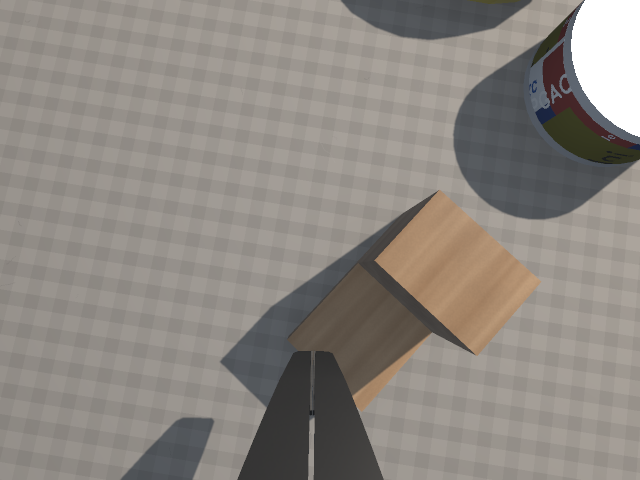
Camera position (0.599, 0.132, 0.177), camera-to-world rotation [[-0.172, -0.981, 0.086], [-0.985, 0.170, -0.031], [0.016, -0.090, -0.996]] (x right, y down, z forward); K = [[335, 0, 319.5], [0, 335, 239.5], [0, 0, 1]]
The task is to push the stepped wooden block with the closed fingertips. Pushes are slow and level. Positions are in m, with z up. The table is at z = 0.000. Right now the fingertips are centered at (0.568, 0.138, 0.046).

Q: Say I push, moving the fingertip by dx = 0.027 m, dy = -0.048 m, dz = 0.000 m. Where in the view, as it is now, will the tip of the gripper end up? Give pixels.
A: (422, 261)

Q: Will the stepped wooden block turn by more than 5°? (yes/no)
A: yes
